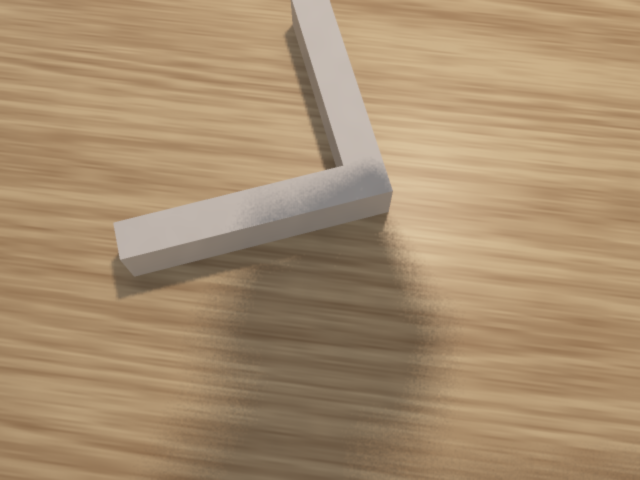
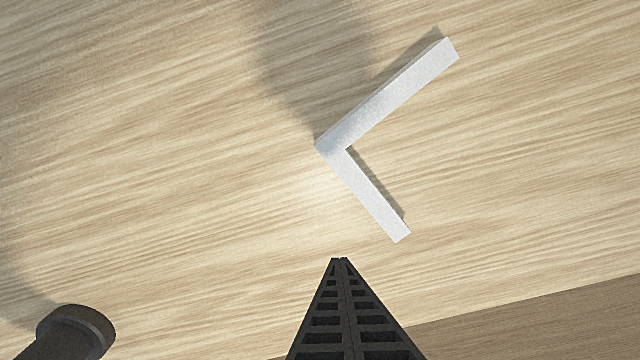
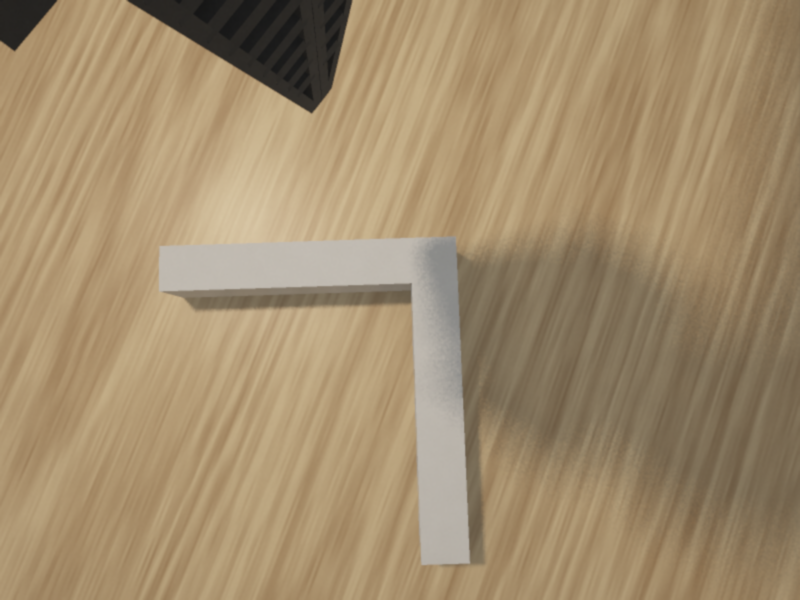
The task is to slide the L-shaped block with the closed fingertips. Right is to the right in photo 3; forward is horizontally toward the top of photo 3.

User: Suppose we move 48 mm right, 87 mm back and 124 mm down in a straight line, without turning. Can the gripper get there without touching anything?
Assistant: No.
